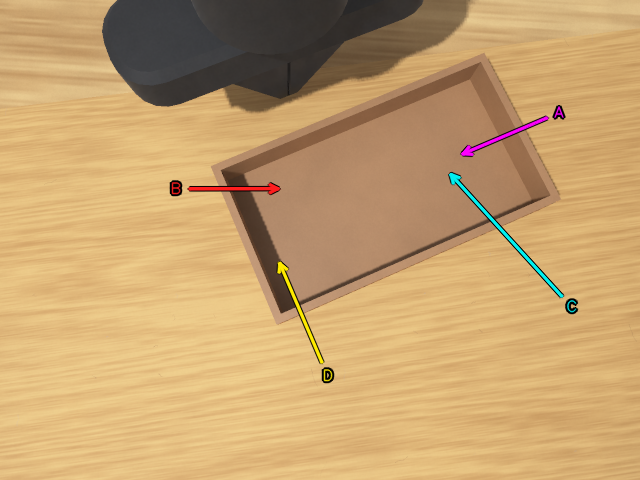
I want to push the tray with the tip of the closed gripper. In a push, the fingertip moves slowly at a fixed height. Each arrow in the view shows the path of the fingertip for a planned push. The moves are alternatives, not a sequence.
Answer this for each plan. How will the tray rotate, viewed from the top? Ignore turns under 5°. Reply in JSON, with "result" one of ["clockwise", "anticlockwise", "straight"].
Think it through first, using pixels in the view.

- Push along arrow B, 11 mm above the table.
Center of mass: [381, 190]
Path: [189, 188] to [278, 188]
The line of the push goes through the center of mass.
That leaves almost no lever to turn it.
Answer: {"result": "straight"}

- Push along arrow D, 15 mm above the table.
Center of mass: [381, 190]
Path: [321, 362] to [279, 263]
Looking along the push, its line passes 66 mm left of the center of mass.
Pushing on the left turns it clockwise.
Answer: {"result": "clockwise"}
